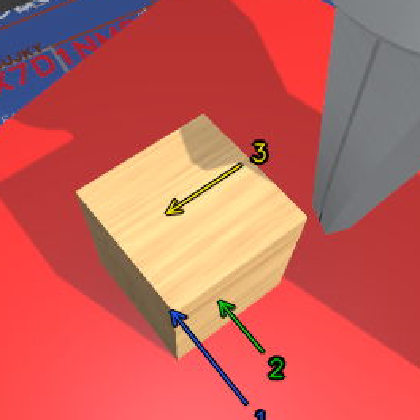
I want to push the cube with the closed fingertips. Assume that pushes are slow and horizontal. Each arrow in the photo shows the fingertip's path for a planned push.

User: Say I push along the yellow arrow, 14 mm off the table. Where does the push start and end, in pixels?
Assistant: From (240, 165) to (167, 213)

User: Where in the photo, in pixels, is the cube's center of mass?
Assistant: (189, 243)

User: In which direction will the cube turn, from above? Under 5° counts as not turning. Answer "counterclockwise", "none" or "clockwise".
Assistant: counterclockwise
